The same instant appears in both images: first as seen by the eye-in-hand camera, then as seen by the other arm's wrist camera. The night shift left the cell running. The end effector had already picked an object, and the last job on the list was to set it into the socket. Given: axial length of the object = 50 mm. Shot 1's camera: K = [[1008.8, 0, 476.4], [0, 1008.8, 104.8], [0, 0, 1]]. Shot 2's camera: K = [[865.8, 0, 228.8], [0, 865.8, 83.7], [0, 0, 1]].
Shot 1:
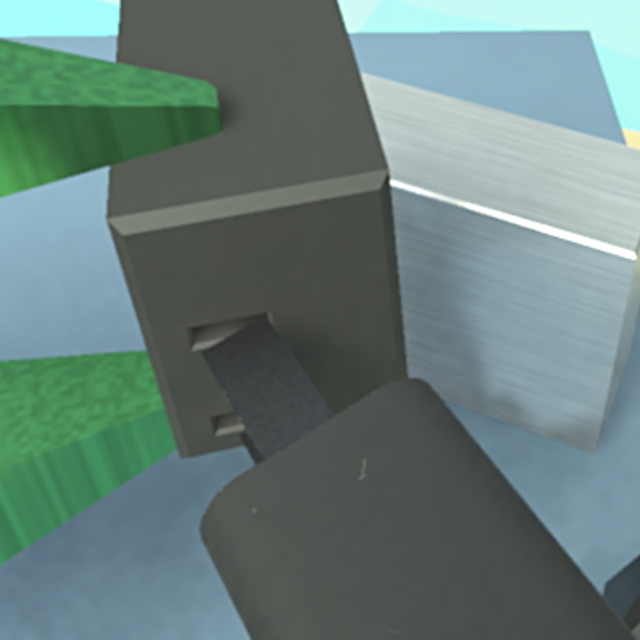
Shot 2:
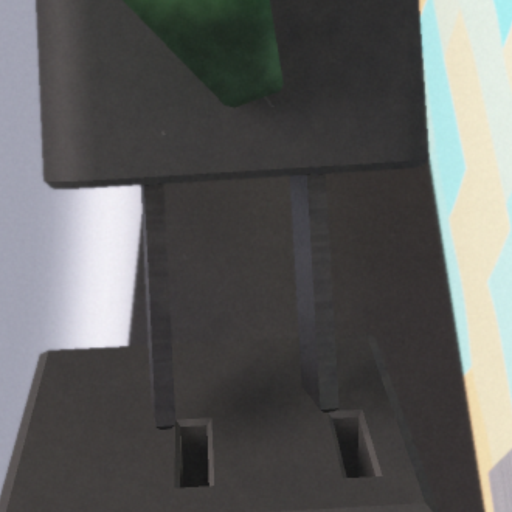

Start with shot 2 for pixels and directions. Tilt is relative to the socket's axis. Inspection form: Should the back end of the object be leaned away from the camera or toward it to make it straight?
The back end should be leaned 19.5° toward the camera.
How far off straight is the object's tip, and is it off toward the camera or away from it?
19.5°, toward the camera
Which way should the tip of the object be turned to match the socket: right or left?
Left
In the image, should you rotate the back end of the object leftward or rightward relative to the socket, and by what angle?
Rightward, 1.8°
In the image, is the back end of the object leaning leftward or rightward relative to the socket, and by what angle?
Leftward, 1.8°
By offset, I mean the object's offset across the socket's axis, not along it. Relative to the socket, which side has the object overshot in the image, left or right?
Left
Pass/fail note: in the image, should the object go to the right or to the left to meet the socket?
To the right
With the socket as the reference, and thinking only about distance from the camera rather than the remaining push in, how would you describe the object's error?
Further from the camera than the target
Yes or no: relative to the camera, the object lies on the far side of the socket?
Yes
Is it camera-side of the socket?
No.
